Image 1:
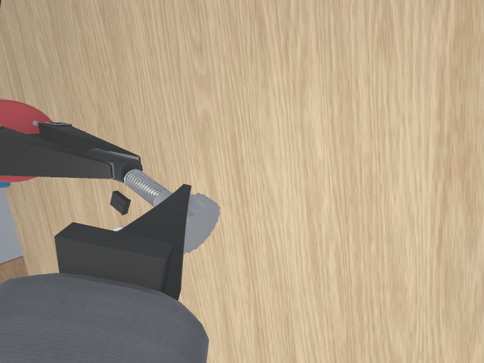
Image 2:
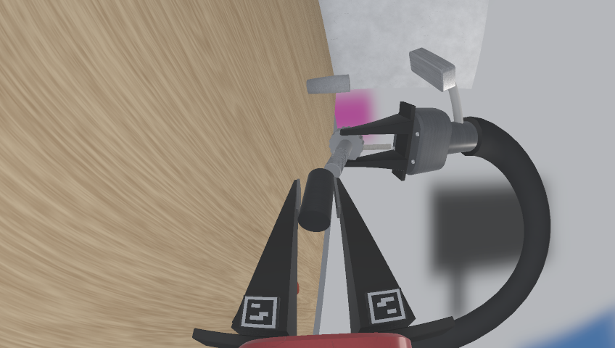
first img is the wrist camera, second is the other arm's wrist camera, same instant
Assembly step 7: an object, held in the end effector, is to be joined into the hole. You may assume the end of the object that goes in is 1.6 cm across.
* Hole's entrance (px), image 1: [132, 171]
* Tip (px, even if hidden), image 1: [133, 177]
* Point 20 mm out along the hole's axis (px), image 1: [150, 177]
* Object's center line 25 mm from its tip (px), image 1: [152, 191]
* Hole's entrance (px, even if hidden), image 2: [321, 178]
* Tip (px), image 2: [332, 171]
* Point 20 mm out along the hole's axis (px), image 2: [323, 164]
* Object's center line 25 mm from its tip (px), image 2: [338, 159]
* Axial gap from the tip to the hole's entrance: 10.9 mm
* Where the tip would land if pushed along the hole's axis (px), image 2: [331, 179]
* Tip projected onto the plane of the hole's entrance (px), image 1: [123, 174]

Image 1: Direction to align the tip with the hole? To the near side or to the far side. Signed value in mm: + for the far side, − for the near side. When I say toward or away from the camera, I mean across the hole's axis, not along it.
7.1

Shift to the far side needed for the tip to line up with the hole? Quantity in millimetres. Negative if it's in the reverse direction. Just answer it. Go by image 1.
7.1

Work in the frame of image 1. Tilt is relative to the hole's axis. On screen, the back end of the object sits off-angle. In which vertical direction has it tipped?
Down

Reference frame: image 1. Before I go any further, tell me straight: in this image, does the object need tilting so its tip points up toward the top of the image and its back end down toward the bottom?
No

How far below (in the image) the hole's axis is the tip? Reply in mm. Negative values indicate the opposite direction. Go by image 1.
4.2

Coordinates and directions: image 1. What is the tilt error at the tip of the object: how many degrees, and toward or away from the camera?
4.0° away from the camera

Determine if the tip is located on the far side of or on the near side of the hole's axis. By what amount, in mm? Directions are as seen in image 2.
0.8 mm to the near side
